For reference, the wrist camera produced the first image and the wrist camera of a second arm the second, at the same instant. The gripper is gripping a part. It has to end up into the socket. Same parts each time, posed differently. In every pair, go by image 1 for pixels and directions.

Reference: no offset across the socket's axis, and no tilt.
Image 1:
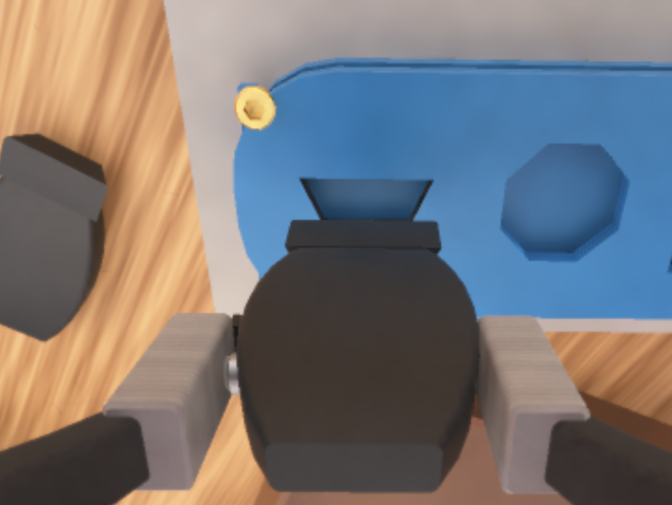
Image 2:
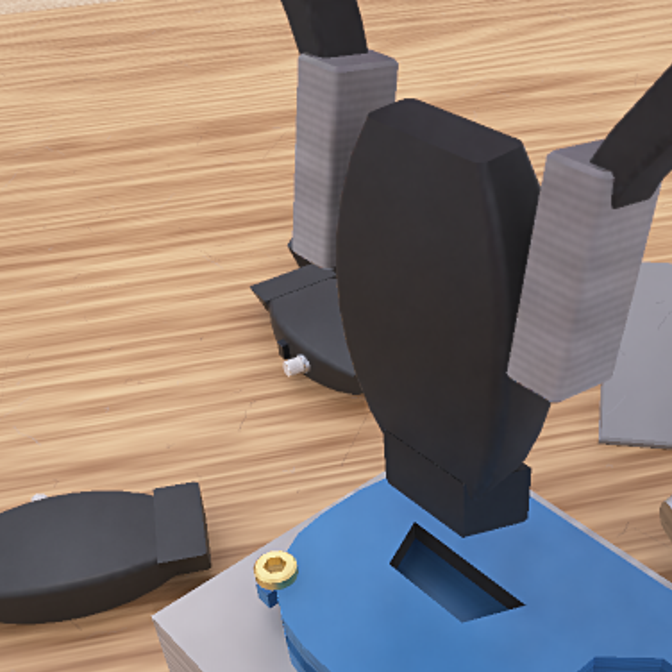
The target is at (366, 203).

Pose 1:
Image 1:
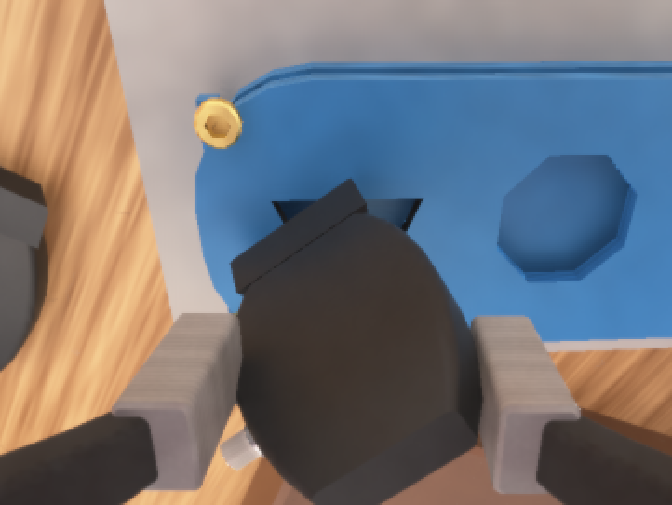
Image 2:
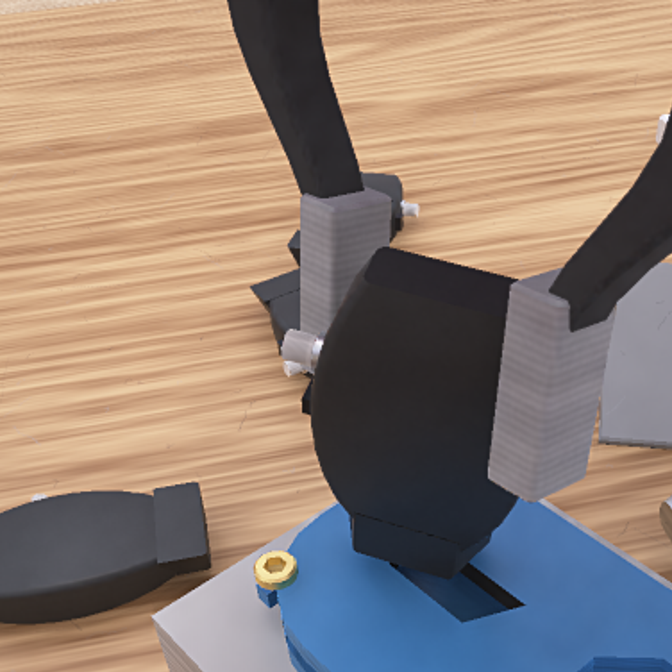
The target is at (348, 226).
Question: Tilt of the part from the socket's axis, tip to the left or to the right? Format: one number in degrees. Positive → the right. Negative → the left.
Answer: -11

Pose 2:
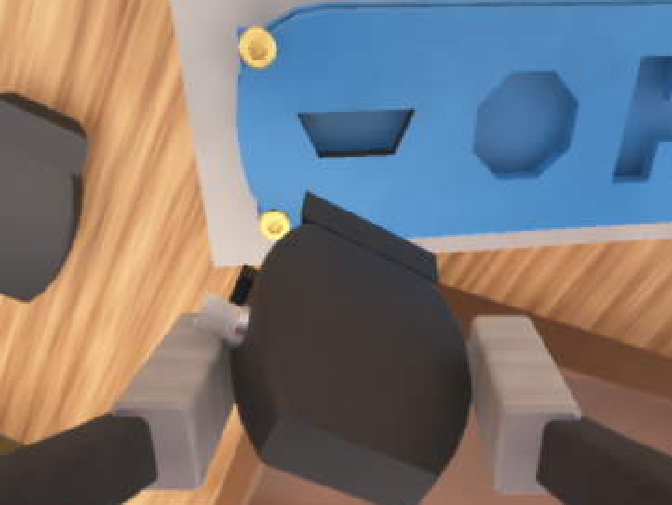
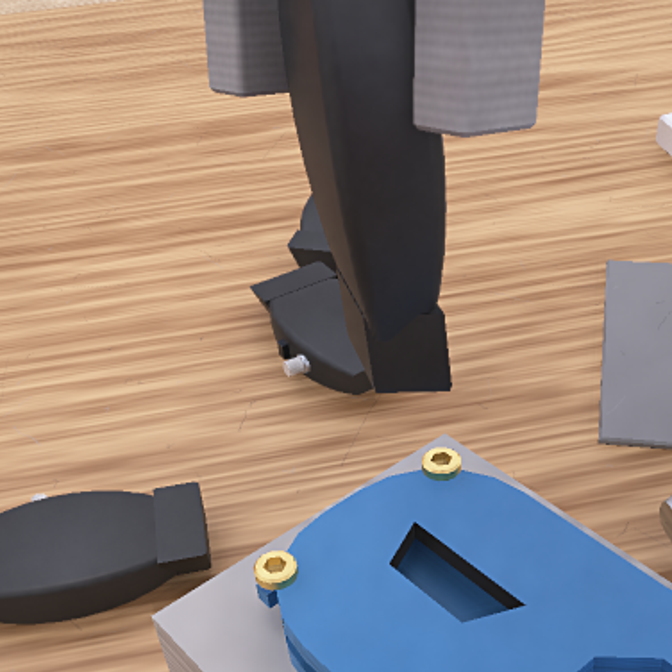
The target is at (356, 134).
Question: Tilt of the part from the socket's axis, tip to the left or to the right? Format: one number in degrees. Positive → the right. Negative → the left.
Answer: +8

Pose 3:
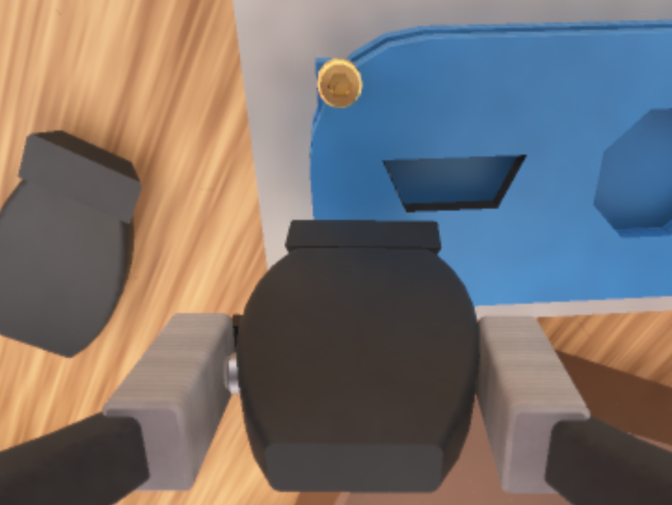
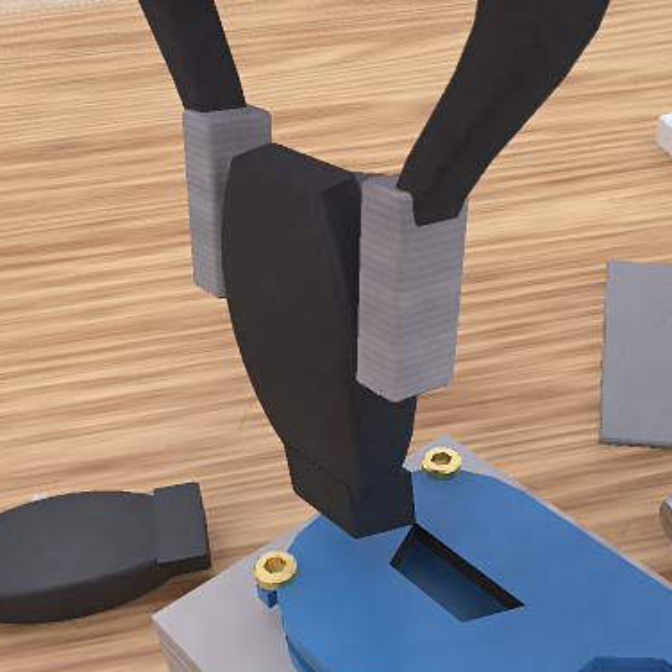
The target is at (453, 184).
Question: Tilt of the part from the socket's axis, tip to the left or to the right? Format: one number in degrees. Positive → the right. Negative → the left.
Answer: +4
